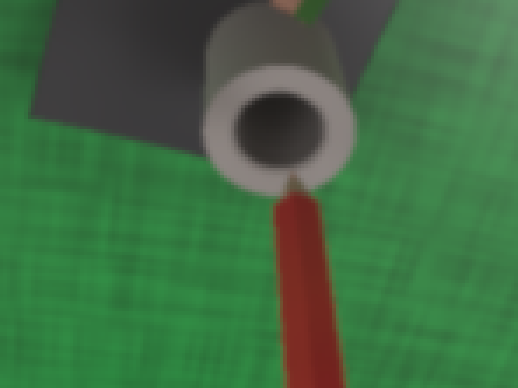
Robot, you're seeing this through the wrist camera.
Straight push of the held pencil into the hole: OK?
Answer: Yes. It's lined up and straight, so push it straight in.
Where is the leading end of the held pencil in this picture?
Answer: x=292, y=174
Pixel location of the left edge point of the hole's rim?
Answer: x=235, y=137
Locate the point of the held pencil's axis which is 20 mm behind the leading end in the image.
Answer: x=301, y=244
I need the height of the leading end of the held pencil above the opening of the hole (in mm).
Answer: 16.0
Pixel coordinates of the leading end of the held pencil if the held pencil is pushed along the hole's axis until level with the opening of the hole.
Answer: x=287, y=129
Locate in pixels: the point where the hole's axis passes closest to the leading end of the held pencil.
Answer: x=284, y=178
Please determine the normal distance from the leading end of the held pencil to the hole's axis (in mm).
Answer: 1.3
